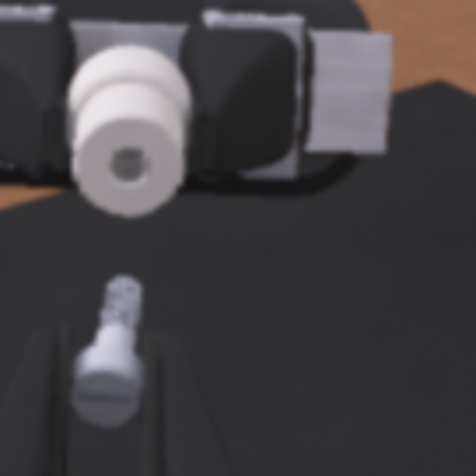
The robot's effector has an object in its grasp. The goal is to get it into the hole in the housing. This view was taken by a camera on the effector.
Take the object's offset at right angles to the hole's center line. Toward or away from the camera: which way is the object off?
Away from the camera
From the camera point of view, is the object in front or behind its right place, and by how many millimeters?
Behind, 4.4 mm
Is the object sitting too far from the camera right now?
Yes
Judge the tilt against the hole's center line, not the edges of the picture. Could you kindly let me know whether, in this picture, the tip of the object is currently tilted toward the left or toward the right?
The tip is tilted toward the right.
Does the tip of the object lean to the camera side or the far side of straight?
It leans to the camera side, by 6.1°.
